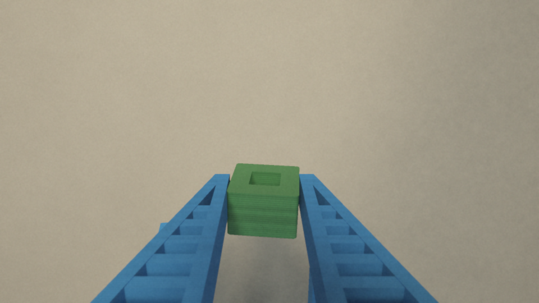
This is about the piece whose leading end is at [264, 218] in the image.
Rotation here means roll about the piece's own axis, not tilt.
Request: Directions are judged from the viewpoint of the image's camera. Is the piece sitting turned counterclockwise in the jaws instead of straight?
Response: No
